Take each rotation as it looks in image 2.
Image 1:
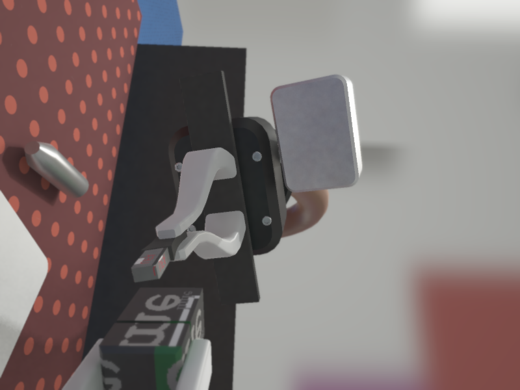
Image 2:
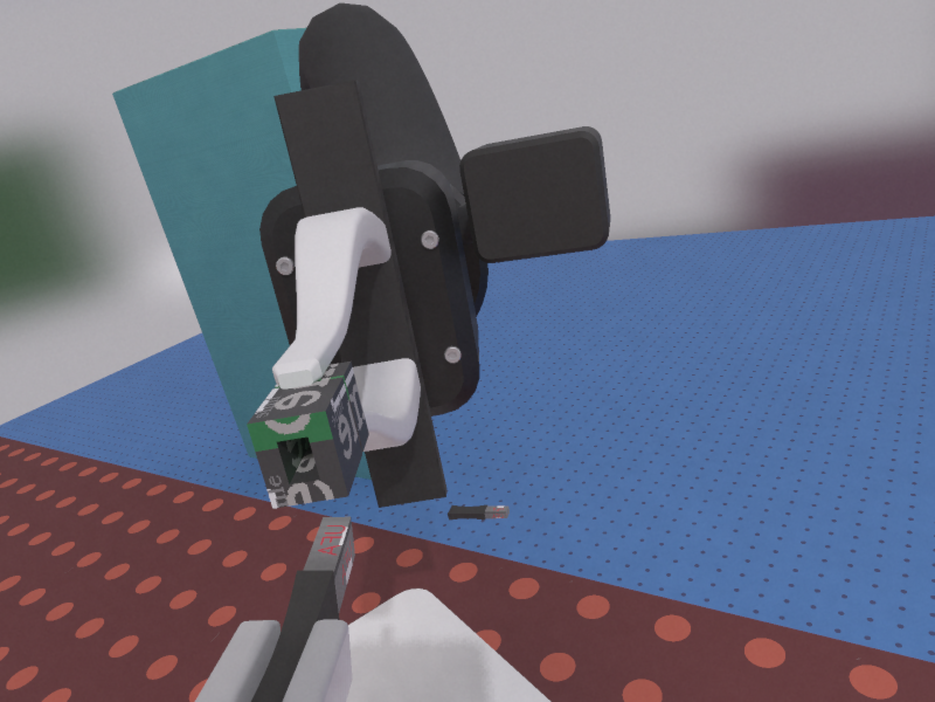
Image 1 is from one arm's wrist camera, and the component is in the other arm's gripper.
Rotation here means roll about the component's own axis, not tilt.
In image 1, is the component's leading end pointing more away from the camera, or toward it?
Toward

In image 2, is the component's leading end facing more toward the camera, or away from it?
Away
